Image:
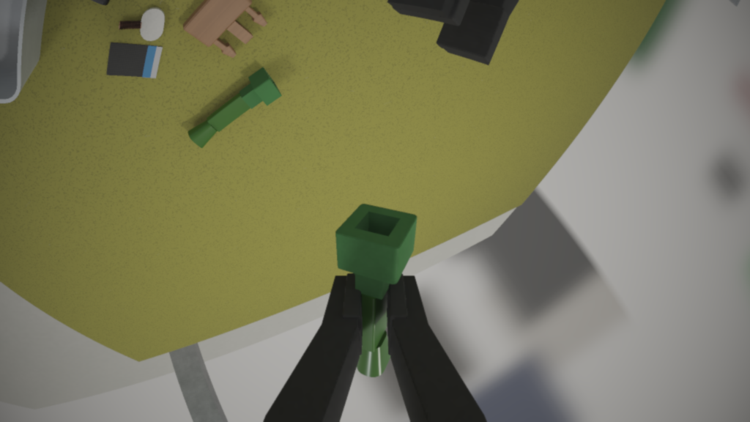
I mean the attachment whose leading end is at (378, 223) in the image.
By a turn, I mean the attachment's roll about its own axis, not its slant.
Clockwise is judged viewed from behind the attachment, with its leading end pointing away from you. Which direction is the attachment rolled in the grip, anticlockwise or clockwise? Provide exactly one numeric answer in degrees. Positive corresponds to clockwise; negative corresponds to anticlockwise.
-22

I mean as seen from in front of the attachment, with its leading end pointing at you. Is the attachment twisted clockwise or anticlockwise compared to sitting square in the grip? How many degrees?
22° clockwise

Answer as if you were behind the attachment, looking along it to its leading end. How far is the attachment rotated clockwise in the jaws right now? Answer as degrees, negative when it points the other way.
-22
